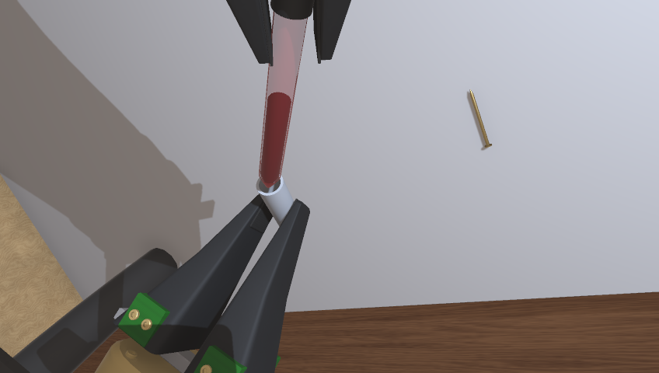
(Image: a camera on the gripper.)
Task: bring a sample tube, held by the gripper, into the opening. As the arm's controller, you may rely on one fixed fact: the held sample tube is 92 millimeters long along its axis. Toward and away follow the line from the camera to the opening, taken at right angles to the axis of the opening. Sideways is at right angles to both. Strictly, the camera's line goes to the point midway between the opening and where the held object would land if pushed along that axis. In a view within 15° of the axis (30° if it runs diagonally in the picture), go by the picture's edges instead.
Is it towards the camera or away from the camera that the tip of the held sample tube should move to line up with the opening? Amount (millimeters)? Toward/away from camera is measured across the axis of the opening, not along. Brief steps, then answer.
Tip at [268, 185], opening at [269, 183]
Gap along the axis ≈ 1.8 mm
Pushed straight in, it lands at [269, 187]
Its miss has a component of 3.8 px towards the camera
Scale that way ≈ 1.79 px/mm
Offset = 3.8 / 1.79 = 2.1 mm
Final answer: 2.1 mm away
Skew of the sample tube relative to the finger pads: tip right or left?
left
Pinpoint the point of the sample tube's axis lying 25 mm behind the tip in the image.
[273, 149]
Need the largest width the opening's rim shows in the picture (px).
23
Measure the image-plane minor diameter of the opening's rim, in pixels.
18
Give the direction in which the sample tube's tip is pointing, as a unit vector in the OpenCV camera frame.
[-0.20, 0.57, 0.80]
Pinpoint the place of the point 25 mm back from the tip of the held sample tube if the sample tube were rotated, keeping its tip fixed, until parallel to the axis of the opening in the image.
[249, 152]
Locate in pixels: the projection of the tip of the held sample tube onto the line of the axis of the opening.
[268, 181]
